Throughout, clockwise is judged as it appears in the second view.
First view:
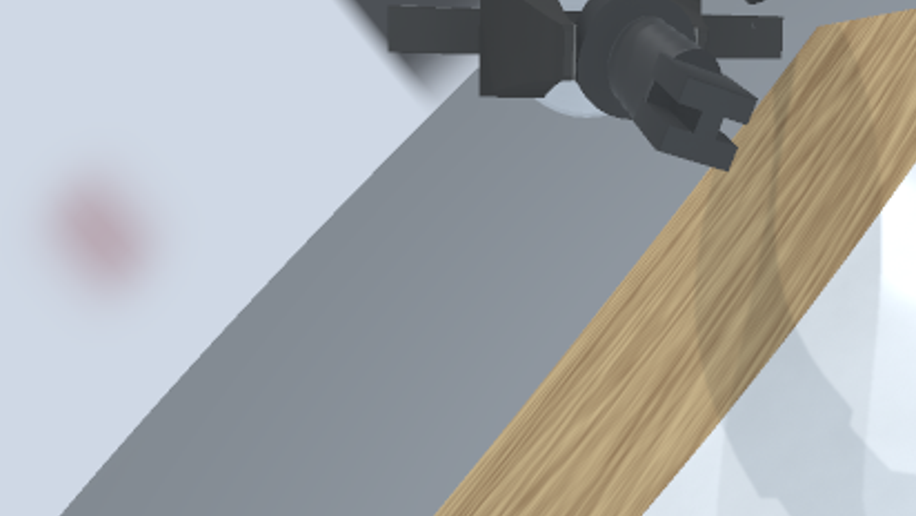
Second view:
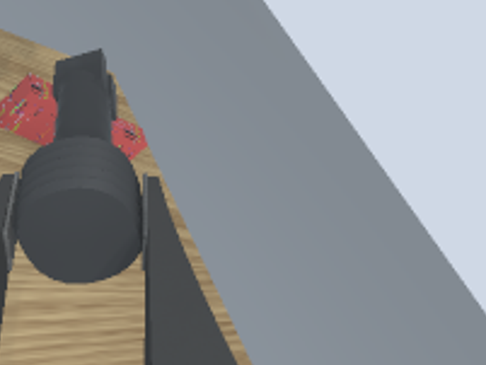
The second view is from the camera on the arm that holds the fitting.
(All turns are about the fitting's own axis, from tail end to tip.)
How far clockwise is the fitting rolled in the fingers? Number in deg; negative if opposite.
-19
